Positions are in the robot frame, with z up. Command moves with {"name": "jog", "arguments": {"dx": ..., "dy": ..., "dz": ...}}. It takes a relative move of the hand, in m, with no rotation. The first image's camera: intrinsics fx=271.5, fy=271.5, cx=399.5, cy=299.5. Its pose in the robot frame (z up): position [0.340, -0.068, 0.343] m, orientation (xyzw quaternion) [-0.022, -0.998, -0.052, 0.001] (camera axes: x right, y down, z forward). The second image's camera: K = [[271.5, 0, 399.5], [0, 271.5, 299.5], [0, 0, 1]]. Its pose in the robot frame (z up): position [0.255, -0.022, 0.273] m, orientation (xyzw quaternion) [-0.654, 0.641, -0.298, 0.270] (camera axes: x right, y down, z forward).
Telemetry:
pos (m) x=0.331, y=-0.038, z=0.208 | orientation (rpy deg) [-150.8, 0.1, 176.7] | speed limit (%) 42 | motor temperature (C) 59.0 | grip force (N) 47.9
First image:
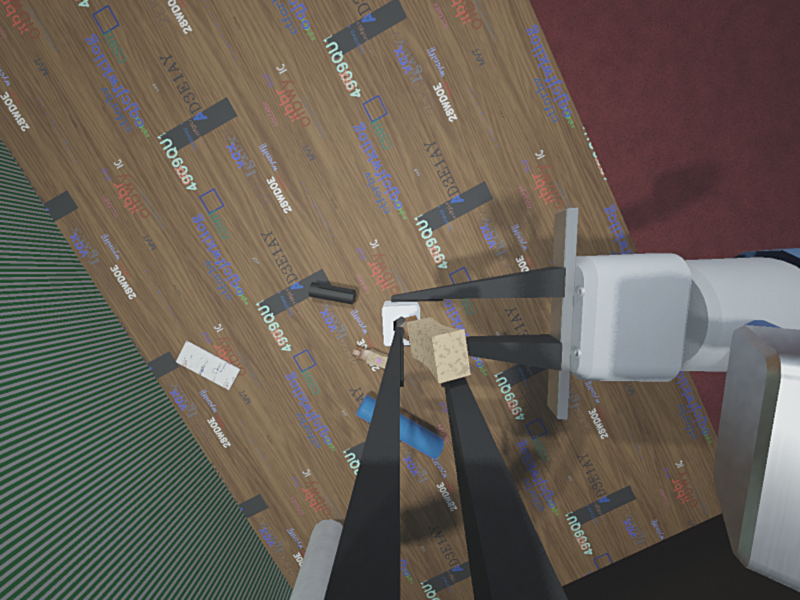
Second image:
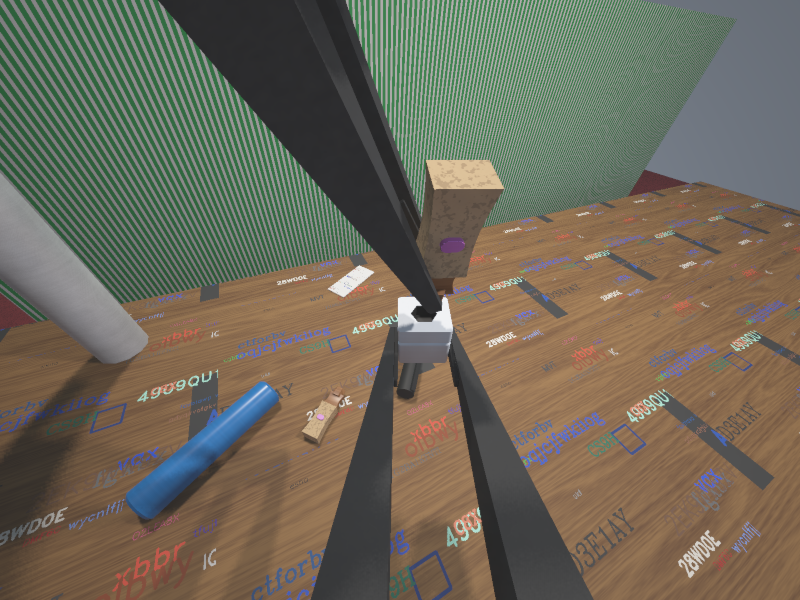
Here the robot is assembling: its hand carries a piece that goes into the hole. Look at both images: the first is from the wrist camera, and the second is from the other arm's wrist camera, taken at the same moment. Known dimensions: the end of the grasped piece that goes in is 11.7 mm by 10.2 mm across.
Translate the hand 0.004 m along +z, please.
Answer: {"name": "jog", "arguments": {"dx": 0.000, "dy": 0.000, "dz": 0.004}}
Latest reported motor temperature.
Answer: 59.0 C
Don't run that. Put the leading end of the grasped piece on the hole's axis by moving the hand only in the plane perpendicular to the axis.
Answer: {"name": "jog", "arguments": {"dx": 0.004, "dy": 0.001, "dz": 0.000}}
